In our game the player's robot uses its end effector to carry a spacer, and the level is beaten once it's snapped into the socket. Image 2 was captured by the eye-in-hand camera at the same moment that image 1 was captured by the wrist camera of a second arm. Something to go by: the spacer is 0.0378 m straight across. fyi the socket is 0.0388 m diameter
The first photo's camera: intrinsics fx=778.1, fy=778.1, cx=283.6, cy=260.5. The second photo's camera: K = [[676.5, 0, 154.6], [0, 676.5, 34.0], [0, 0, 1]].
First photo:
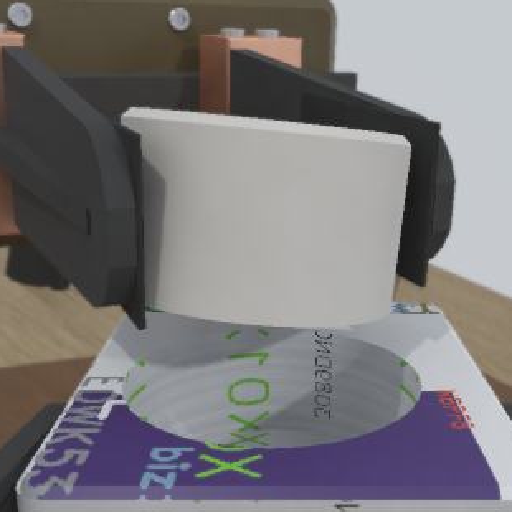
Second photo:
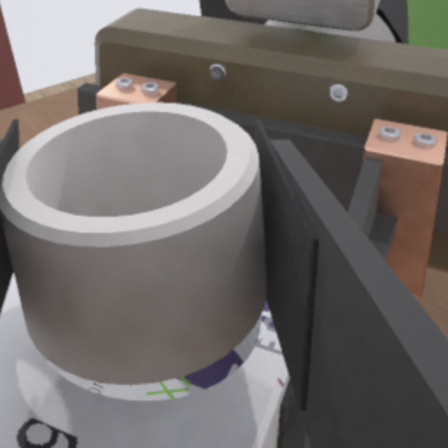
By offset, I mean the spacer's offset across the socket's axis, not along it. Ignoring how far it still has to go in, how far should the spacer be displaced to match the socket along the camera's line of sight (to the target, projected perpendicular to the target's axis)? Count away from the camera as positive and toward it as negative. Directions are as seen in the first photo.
-6.3 mm
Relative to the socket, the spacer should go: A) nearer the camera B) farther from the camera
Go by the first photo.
A
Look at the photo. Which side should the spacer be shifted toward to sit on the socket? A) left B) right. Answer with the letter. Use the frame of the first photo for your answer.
B
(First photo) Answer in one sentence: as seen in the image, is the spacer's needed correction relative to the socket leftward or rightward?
Its needed correction is rightward.
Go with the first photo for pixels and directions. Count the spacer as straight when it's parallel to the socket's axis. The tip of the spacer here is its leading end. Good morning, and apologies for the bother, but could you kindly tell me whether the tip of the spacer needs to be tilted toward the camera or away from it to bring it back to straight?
Away
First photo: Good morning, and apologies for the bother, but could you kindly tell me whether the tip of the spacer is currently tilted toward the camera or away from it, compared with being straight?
Toward
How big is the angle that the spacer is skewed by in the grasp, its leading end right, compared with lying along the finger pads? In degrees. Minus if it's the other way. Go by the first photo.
-8
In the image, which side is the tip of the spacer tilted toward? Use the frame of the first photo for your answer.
Left
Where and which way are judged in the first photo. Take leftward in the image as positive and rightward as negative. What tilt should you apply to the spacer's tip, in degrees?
-6°
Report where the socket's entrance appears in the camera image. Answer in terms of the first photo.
[271, 377]
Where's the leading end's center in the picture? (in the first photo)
[251, 291]
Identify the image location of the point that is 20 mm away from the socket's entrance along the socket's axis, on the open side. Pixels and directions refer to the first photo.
[271, 227]
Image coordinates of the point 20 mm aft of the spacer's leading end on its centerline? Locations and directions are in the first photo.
[266, 143]
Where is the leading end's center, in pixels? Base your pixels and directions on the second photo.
[145, 284]
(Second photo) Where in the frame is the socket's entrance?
[145, 308]
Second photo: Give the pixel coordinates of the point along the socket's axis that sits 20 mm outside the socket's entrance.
[147, 204]
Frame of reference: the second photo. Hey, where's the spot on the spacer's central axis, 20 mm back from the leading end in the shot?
[128, 173]
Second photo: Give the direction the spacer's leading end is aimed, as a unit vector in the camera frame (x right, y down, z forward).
[0.12, 0.94, 0.33]
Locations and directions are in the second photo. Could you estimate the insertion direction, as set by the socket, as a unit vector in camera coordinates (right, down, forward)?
[-0.01, 0.95, 0.30]
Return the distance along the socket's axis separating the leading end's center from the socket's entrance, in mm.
9.9 mm
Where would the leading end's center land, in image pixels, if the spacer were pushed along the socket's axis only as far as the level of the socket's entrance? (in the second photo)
[144, 337]
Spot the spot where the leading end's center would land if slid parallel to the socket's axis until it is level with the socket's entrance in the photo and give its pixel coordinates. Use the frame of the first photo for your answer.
[252, 360]
